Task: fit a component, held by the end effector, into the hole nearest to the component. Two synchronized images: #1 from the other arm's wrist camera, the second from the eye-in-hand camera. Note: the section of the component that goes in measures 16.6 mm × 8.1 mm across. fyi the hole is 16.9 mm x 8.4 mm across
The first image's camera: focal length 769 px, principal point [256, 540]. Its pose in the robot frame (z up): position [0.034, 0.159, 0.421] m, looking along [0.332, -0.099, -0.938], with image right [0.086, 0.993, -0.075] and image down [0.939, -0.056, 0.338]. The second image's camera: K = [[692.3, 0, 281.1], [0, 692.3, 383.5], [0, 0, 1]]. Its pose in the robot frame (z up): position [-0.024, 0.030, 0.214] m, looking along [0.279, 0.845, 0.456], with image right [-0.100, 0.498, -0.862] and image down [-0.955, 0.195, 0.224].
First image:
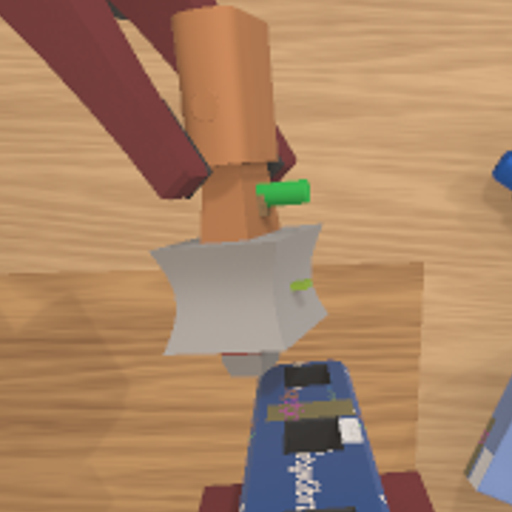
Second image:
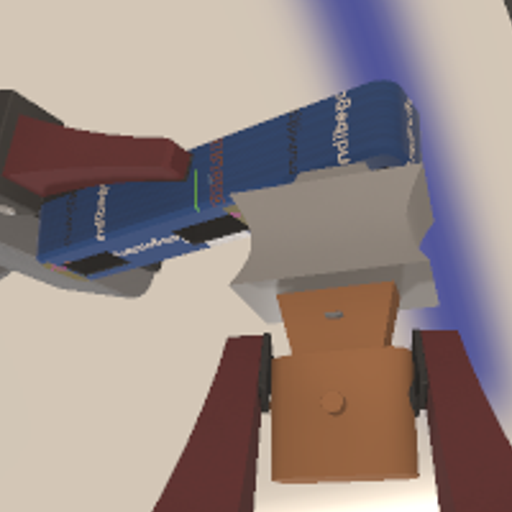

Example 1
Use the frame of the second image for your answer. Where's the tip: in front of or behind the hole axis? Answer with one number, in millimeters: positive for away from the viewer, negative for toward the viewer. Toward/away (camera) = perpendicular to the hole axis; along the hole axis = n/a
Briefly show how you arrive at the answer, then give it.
The second image: tip at [334, 175], hole at [357, 187]
The first image: tip at [255, 368], hole at [307, 375]
Let g be the gap along the axis, d the offset away from the second image's camera, and s the offset to the right in the second image
s ≈ -4.6 mm
In the second image it looks -2.6 mm out along the axis: 0.88 g + 0.48 d + 0.01 s = -2.6
In the first image it looks -10.6 mm across the axis (right is positive): 0.91 d + 0.42 s = -10.6
Solving: g = 2.3 mm, d = -9.5 mm
=> -9.5
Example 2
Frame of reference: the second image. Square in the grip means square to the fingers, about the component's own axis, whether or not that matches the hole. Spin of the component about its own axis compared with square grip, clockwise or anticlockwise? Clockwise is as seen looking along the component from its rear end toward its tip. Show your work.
Across its tip, its midline runs from [303, 180] to [367, 170]
Square in the fingers, that would run from [302, 177] to [367, 173]
So it's rolled about 11° anticlockwise
=> Anticlockwise
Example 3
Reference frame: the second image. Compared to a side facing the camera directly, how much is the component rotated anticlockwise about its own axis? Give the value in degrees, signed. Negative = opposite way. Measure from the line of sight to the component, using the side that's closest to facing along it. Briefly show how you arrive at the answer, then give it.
Across its tip, its midline runs from [303, 180] to [367, 170]
Square to the camera, that would run from [302, 177] to [367, 173]
So it's rolled about 11° anticlockwise
=> +11
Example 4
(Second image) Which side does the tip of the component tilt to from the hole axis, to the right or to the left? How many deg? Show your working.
Tip at [334, 175]
50 mm back along its center line: [342, 420]
If it were straight, that would be at [341, 420]
The difference has a component of 1.7 px to the right
At about 5.44 px/mm, that's 1.7 / 5.44 = 0.3 mm
Its rear end leans asin(0.3 / 50) = 0° that way
=> 0°
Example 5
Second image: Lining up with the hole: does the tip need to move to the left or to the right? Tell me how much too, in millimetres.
Right, 4.6 mm
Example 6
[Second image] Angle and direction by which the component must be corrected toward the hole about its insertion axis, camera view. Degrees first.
15° counterclockwise
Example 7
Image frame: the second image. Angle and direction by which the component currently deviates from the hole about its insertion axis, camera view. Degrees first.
15° clockwise
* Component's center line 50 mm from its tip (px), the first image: [228, 92]
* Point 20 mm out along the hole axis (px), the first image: [300, 274]
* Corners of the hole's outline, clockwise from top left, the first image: [287, 367], [325, 364], [329, 383], [286, 387]
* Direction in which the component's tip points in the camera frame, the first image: [0.10, 0.90, 0.43]
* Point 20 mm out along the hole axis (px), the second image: [360, 275]
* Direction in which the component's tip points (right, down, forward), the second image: [-0.01, -0.97, 0.23]
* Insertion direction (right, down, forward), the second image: [-0.01, -0.97, 0.23]
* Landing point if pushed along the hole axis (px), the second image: [334, 165]
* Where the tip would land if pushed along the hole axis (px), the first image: [256, 379]
